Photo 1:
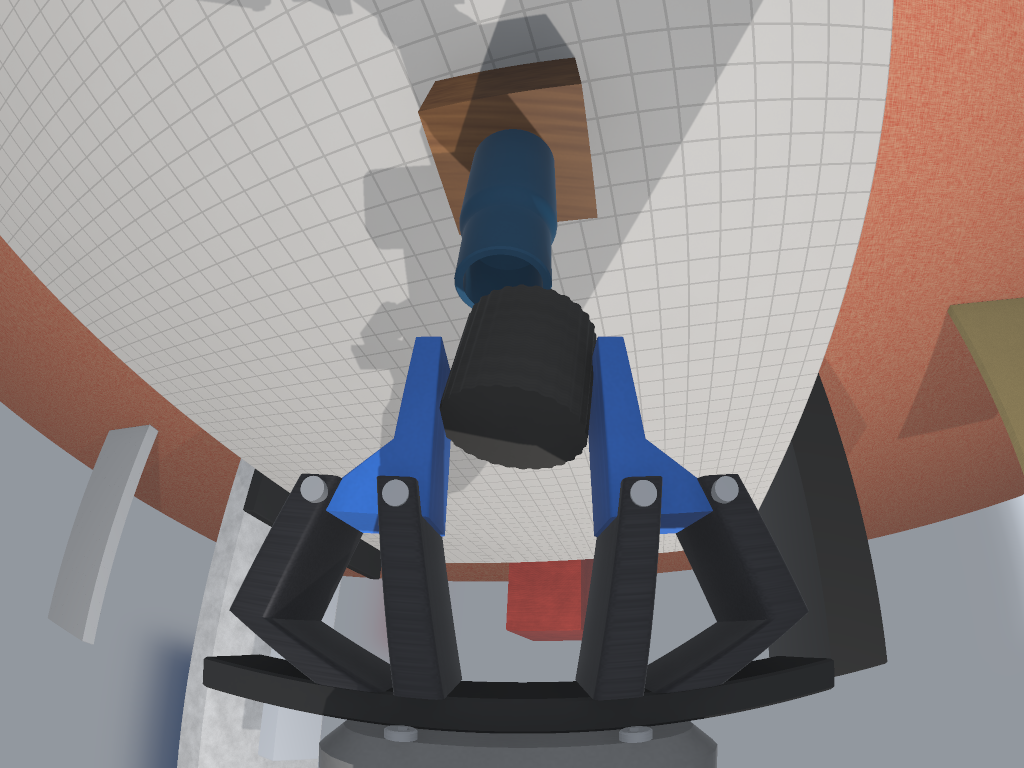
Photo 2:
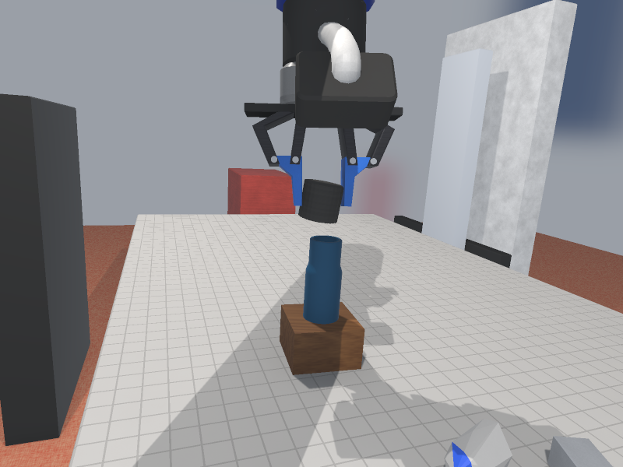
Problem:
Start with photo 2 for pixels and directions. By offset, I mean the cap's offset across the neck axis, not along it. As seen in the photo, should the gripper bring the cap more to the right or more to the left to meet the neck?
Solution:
It should bring it more to the right.
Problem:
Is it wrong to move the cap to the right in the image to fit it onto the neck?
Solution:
No
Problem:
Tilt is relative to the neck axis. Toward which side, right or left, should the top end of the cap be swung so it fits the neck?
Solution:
left
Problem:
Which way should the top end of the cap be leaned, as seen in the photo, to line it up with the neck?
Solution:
Left
